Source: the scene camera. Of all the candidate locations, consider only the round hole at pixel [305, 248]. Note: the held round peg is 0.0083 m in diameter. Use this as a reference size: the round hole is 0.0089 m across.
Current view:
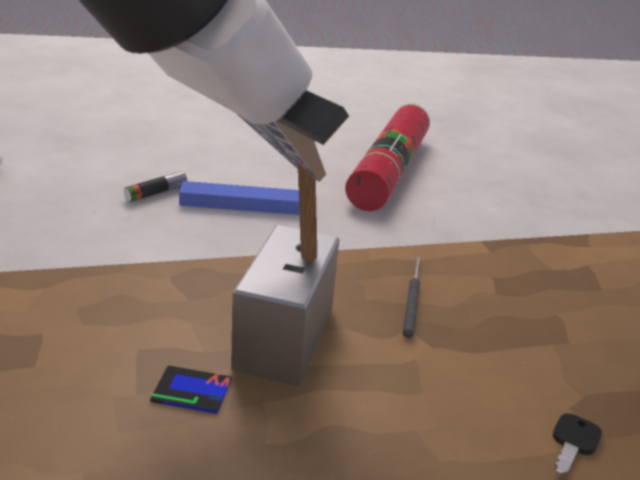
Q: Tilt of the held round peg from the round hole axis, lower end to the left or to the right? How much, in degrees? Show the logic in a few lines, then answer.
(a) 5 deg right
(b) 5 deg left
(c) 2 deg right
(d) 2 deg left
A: Lower end at (309, 258)
30 mm back along its center line: (307, 204)
If it were straight, that would be at (313, 204)
The difference has a component of 5.9 px to the left
At about 2.12 px/mm, that's 5.9 / 2.12 = 2.8 mm
Its back end leans asin(2.8 / 30) = 5° that way, so its lower end points to the right
Final answer: a
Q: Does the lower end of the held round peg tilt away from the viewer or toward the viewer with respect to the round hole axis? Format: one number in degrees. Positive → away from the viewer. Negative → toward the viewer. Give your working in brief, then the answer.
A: If it were straight, the held round peg would be seen about 57° from end-on
It's seen about 57° from end-on
Its back end leans 57 - 57 = 0°
Final answer: 0
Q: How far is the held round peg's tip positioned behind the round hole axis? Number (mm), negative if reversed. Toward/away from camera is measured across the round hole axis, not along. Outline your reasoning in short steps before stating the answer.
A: Lower end at (309, 258), round hole at (305, 248)
Gap along the axis ≈ 0.4 mm
Pushed straight in, it lands at (309, 258)
Its miss has a component of 10.5 px toward the viewer
Scale that way ≈ 1.08 px/mm
Offset = 10.5 / 1.08 = 9.7 mm
Final answer: -9.7
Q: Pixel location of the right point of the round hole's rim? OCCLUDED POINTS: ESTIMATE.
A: (313, 248)
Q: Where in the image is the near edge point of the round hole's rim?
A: (304, 252)
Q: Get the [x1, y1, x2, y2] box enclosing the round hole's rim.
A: [296, 243, 313, 252]
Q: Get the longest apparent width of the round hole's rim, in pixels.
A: 18
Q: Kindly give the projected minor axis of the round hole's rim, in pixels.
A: 9
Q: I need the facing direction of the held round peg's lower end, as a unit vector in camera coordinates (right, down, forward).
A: [0.02, 0.85, 0.52]
